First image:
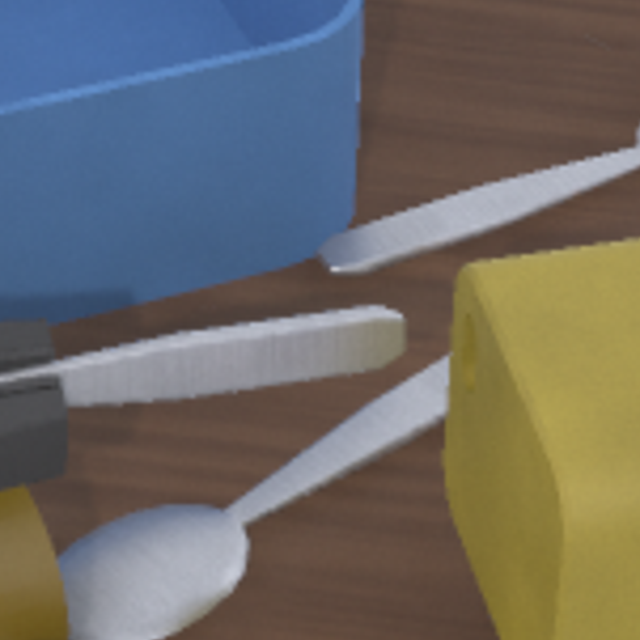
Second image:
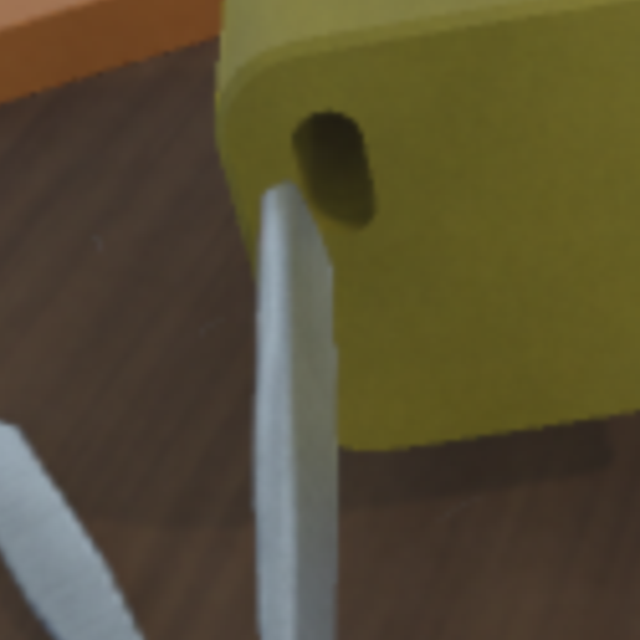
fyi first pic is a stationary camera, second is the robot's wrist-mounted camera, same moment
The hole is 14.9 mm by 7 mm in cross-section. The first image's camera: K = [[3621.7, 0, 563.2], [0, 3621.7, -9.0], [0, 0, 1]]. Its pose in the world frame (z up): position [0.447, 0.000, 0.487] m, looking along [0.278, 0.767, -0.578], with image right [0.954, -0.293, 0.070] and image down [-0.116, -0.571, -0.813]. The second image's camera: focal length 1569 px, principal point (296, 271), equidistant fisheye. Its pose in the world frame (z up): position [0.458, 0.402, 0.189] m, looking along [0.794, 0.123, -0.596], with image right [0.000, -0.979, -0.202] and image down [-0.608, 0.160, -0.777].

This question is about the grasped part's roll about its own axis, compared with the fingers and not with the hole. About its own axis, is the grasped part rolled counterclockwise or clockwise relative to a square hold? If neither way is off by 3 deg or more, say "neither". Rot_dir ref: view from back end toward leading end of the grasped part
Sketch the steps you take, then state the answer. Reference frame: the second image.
Across its leading end, its midline runs from (286, 214) to (307, 207)
Square in the fingers, that would run from (285, 211) to (308, 211)
So it's rolled about 22° counterclockwise
Final answer: Counterclockwise
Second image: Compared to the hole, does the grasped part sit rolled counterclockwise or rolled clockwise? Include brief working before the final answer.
Across its leading end, its midline runs from (286, 214) to (307, 207)
Matched to the hole, that would run from (285, 213) to (307, 209)
So it's rolled about 10° counterclockwise
Final answer: Counterclockwise
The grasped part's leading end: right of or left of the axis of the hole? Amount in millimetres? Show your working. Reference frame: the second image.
Leading end at (296, 211), hole at (335, 174)
Gap along the axis ≈ 10.4 mm
Pushed straight in, it lands at (296, 150)
Its miss has a component of 37.9 px left
Scale that way ≈ 10.12 px/mm
Offset = 37.9 / 10.12 = 3.7 mm
Final answer: Left, 3.7 mm
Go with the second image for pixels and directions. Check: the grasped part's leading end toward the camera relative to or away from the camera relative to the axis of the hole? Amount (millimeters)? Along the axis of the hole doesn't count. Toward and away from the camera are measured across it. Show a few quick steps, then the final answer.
The second image: leading end at (296, 211), hole at (335, 174)
The first image: leading end at (402, 333), hole at (469, 354)
Let g be the gap along the axis, d the offset away from the second image's camera, and s the offset to the right in the second image
s ≈ -3.7 mm
In the second image it looks 3.3 mm out along the axis: 0.56 g + 0.83 d + 0.02 s = 3.3
In the first image it looks 10.1 mm out along the axis: 0.97 g + 0.19 d - 0.14 s = 10.1
Solving: g = 10.5 mm, d = -3.0 mm
Final answer: Toward, 3.0 mm
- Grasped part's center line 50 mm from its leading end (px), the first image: (92, 379)
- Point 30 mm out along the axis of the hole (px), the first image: (286, 381)
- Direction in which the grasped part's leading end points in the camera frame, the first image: [0.95, -0.12, 0.28]
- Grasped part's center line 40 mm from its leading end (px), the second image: (296, 527)
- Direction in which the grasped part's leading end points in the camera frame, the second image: [0.00, -0.61, 0.79]
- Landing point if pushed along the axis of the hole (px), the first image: (465, 324)
